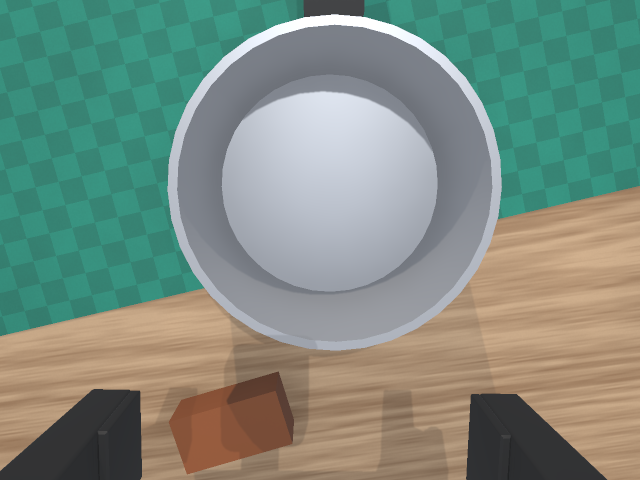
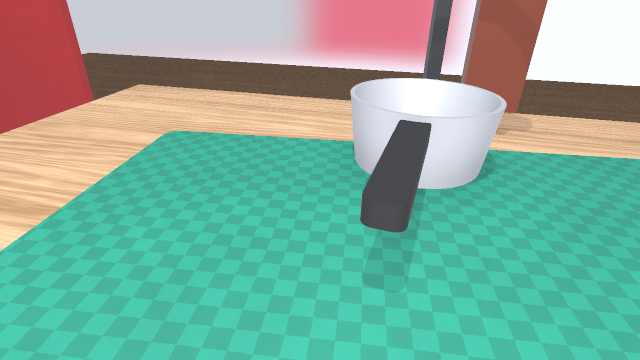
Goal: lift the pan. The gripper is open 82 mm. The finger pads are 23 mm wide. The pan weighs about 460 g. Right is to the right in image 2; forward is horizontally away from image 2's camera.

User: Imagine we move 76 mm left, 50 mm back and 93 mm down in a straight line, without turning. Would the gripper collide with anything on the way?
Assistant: No
